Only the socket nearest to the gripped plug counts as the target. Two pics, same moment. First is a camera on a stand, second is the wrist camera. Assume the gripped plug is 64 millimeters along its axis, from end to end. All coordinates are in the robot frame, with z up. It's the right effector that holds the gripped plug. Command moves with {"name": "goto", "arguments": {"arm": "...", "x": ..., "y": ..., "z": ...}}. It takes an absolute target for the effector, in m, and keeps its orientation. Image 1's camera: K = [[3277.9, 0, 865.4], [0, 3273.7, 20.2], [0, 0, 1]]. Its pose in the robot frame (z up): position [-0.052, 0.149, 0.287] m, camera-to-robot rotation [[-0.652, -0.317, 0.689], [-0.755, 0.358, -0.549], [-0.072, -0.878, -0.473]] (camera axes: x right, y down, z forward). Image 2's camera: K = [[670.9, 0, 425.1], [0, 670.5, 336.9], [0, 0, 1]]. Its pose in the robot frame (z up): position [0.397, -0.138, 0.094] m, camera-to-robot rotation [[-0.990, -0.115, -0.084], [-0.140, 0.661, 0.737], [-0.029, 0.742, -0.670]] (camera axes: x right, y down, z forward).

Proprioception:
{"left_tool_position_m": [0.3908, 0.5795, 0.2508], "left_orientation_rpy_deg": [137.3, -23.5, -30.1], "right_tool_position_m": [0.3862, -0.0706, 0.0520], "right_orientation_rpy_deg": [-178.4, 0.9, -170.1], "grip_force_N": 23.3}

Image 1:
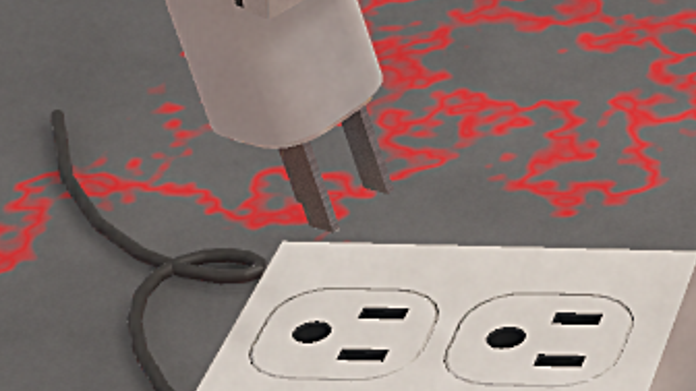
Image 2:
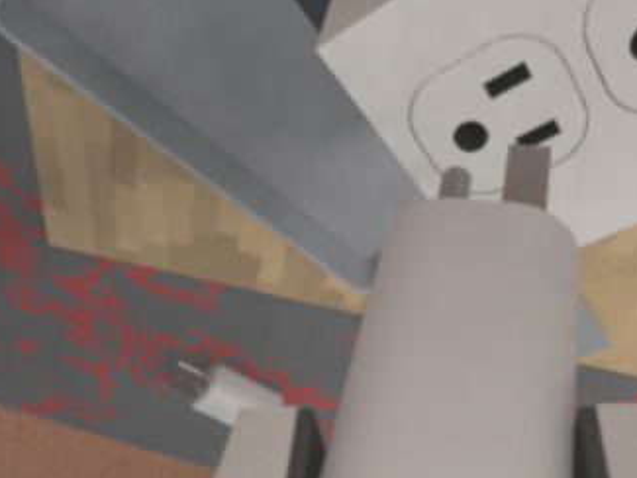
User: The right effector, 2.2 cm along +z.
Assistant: {"name": "goto", "arguments": {"arm": "right", "x": 0.3862, "y": -0.0706, "z": 0.0740}}
